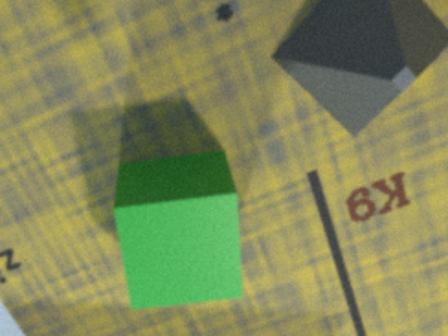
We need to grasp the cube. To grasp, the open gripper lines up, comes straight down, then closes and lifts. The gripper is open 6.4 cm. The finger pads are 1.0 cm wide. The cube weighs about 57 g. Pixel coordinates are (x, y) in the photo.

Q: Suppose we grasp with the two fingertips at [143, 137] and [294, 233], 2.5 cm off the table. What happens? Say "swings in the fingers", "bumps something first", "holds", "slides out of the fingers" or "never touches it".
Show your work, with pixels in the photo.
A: Way in: clear.
The fingers overlap it by 1.5 cm from their tips.
They meet a corner or a slope.
That's too steep for friction to hold.
Answer: slides out of the fingers
